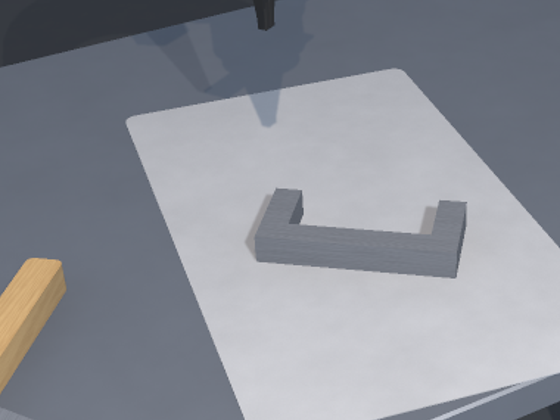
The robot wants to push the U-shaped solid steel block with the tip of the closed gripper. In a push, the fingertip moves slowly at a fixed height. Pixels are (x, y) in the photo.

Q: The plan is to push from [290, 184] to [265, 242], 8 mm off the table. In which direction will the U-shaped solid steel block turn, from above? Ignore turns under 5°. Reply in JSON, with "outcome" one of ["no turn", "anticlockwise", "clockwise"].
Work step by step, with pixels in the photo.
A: In the photo, it goes mostly down.
The center of mass is at [360, 239].
The push's line passes left of the center of mass.
Pushing down, left of the center of mass, turns it counterclockwise.
Answer: {"outcome": "anticlockwise"}
